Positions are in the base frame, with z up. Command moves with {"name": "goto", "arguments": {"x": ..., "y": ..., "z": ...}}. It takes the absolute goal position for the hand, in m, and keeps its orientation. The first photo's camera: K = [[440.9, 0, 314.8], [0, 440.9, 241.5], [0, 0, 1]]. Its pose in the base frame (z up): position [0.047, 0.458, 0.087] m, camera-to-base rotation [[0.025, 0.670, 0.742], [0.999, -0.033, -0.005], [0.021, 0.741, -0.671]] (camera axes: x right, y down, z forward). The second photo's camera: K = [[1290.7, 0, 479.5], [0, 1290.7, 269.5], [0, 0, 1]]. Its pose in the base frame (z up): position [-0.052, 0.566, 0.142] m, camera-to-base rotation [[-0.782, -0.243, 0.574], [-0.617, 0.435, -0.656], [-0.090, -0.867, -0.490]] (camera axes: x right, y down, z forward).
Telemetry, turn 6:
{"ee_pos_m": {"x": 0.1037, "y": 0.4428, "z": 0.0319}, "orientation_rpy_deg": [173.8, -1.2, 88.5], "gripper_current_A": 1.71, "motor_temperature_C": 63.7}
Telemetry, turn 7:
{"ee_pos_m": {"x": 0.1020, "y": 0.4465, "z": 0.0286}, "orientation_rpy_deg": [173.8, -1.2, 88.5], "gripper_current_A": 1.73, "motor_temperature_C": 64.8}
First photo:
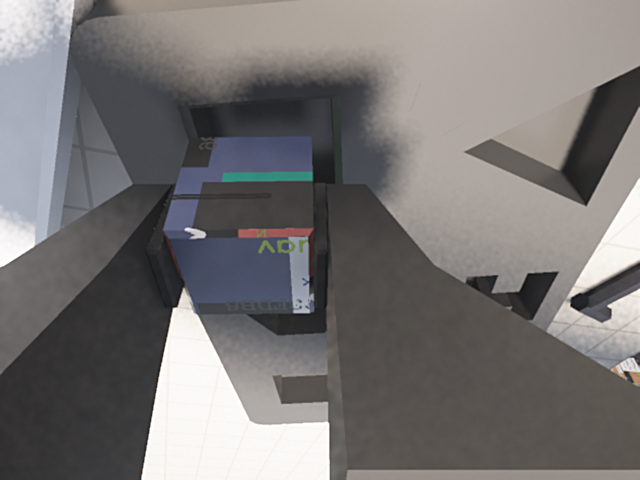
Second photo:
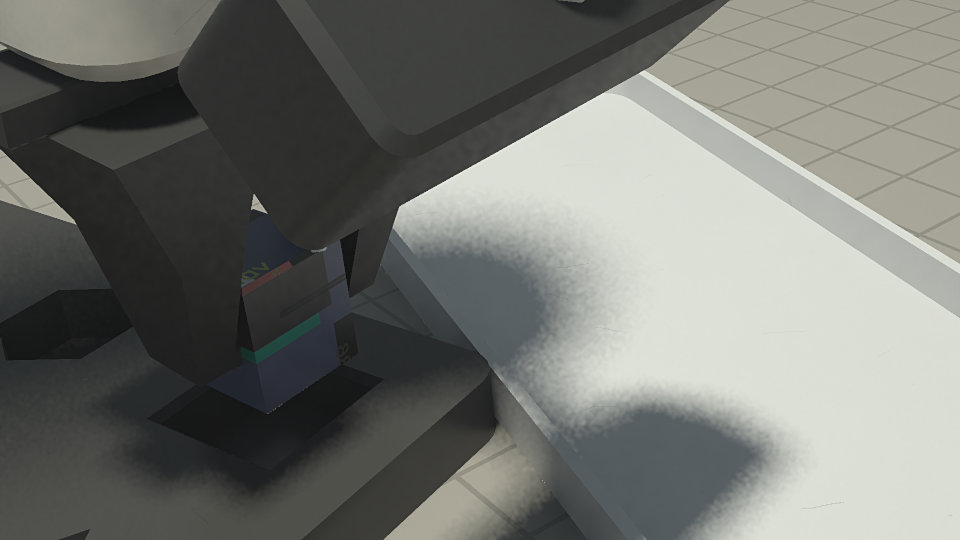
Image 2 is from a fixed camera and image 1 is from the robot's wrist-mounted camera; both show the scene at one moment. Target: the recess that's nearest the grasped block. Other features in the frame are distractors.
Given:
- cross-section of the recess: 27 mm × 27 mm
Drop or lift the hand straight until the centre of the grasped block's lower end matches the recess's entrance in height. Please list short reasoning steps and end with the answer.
Now at {"x": 0.1020, "y": 0.4465, "z": 0.0286}
Move by {"x": 0.0000, "y": 0.0000, "z": -0.0056}
x: 0.1020 + 0.0000 = 0.1020
y: 0.4465 + 0.0000 = 0.4465
z: 0.0286 - 0.0056 = 0.0230
=> {"name": "goto", "arguments": {"x": 0.1020, "y": 0.4465, "z": 0.0230}}
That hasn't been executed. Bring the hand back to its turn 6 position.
{"name": "goto", "arguments": {"x": 0.1037, "y": 0.4428, "z": 0.0319}}
